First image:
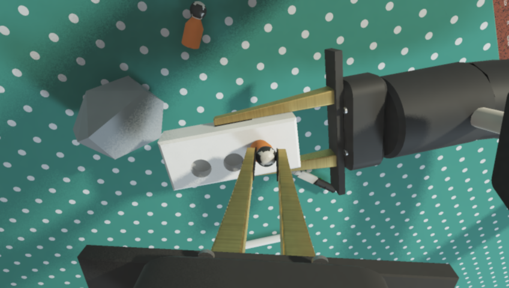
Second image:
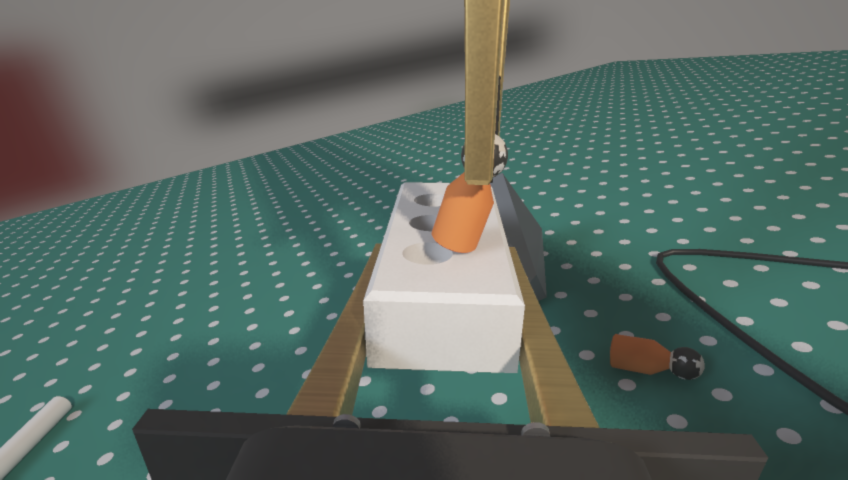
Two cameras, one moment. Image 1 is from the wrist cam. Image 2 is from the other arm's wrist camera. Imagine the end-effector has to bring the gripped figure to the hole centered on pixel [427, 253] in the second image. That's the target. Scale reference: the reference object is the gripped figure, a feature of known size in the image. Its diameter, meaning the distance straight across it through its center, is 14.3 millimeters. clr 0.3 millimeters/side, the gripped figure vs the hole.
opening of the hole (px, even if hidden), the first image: x=266, y=156
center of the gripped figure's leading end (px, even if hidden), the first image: x=259, y=149
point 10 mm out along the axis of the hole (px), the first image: x=268, y=163
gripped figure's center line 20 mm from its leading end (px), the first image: x=264, y=154
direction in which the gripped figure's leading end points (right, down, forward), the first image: [-0.12, -0.13, 0.98]
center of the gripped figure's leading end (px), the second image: x=453, y=240
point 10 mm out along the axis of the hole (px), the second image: x=427, y=221
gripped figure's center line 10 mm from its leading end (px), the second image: x=464, y=211
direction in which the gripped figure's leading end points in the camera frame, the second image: [-0.27, 0.84, 0.47]
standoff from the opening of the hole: 2.5 mm
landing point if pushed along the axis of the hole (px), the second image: x=453, y=248
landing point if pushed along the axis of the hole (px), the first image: x=259, y=148

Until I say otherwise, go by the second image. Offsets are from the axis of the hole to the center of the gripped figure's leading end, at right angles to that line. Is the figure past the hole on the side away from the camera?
Yes

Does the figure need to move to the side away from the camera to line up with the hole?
No

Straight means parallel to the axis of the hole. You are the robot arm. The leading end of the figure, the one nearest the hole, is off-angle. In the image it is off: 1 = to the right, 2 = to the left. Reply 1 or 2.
2

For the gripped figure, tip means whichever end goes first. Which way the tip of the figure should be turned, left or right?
It should be turned to the right.

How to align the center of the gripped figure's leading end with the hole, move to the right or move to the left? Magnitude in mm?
7.7 mm left

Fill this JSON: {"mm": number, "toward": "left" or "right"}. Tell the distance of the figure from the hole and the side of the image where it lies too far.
{"mm": 7.7, "toward": "right"}

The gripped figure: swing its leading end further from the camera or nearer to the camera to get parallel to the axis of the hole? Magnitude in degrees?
4.3° nearer
